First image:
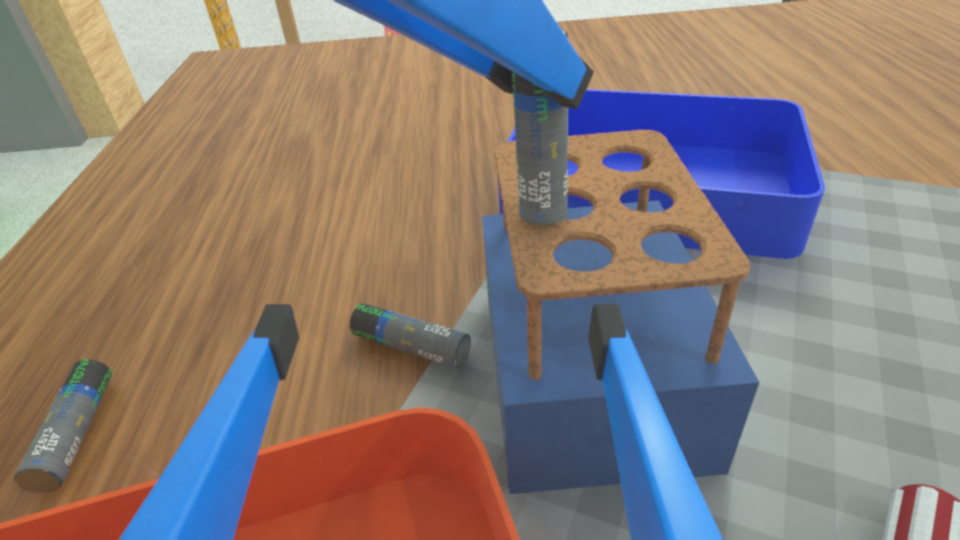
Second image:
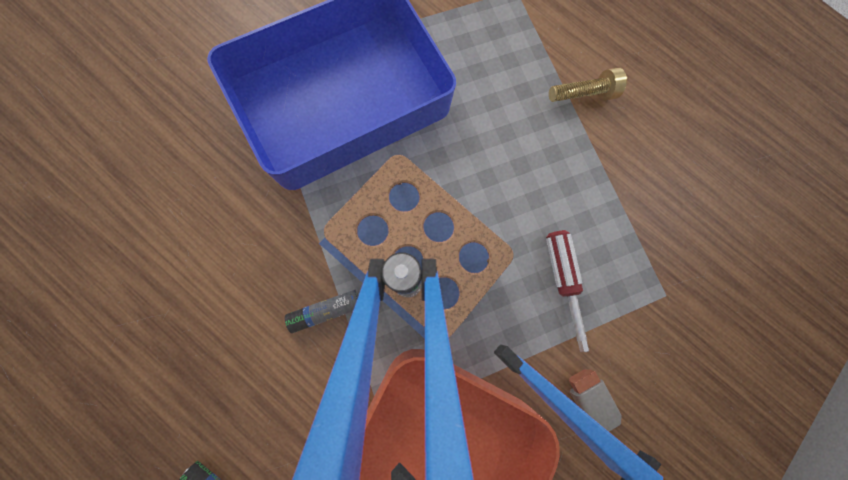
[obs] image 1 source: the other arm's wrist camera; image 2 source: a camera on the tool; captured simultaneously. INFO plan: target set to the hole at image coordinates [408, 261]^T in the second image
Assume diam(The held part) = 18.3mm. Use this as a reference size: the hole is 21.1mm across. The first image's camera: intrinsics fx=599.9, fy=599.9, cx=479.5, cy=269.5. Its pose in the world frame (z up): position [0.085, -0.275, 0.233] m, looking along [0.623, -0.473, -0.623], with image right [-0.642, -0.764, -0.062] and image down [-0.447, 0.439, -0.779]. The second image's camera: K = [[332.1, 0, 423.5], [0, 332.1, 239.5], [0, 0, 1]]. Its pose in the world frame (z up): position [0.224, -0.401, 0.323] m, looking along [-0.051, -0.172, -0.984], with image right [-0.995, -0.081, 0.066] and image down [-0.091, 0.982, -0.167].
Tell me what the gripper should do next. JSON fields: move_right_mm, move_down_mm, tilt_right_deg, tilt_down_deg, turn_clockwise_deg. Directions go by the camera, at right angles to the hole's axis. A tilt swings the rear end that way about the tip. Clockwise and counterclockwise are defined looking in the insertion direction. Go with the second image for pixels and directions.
{"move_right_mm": 0.0, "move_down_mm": -14.4, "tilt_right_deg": 4, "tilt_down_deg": 2, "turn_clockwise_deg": 0}
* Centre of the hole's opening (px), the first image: (567, 202)
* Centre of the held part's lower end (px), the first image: (543, 213)
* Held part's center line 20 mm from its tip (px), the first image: (542, 164)
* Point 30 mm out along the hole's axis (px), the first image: (569, 132)
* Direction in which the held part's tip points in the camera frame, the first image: [0.08, 0.82, 0.56]
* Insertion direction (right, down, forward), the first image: [0.06, 0.78, 0.62]
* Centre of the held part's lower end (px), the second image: (408, 283)
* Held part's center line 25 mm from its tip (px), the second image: (405, 279)
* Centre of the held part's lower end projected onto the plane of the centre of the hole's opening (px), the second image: (407, 283)
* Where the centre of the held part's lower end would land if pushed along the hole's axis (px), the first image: (543, 218)
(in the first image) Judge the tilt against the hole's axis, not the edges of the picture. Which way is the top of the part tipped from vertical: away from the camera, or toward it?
away
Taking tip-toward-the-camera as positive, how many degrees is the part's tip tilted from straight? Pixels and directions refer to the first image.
4 degrees
